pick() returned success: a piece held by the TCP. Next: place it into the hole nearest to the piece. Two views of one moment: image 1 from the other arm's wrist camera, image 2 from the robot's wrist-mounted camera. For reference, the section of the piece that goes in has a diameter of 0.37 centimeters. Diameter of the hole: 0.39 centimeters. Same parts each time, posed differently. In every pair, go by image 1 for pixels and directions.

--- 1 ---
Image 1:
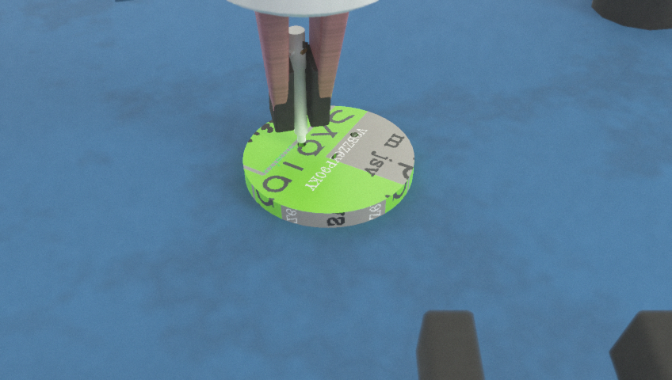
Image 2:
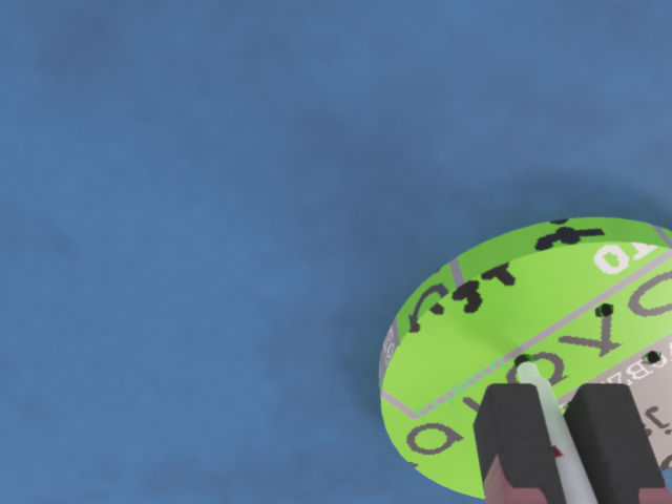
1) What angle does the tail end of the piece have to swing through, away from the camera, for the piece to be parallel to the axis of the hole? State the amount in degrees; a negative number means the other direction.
0.0
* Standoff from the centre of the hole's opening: 2 mm

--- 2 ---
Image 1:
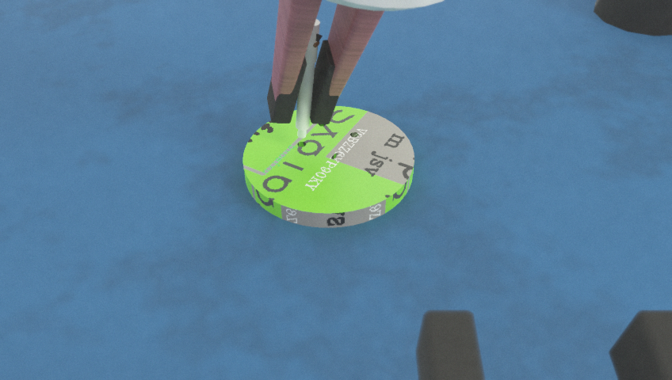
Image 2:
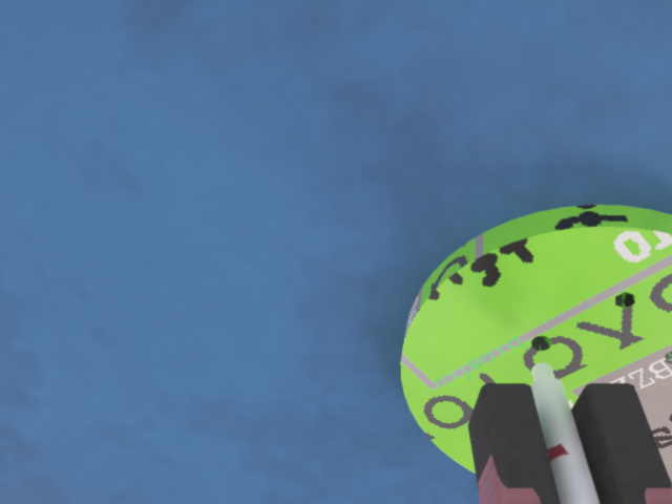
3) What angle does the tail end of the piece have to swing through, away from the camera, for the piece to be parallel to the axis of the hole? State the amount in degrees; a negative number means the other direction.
-1.0
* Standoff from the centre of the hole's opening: 6 mm

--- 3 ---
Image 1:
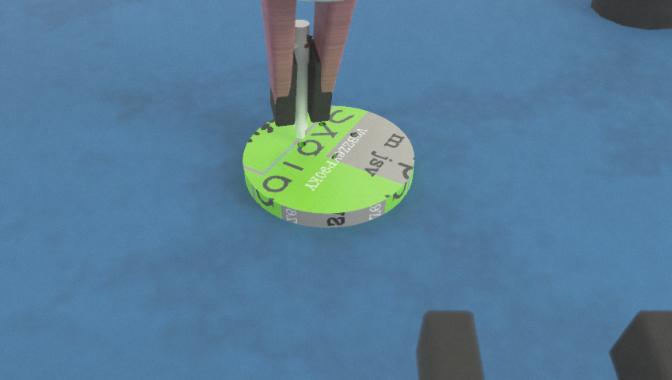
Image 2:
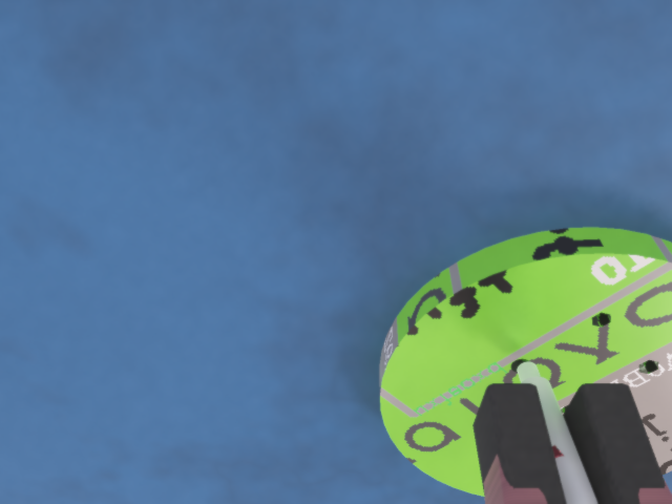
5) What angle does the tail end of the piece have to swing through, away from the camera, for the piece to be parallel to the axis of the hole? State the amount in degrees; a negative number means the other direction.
-2.1
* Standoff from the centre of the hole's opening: 3 mm
